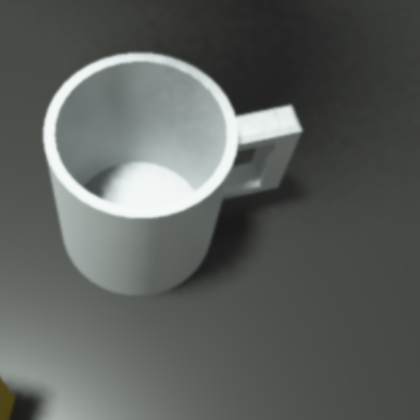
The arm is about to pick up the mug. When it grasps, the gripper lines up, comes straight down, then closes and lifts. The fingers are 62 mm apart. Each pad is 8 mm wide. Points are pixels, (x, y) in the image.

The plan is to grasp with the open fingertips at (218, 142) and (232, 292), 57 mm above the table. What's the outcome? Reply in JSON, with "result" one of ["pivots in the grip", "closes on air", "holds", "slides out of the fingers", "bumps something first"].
{"result": "bumps something first"}
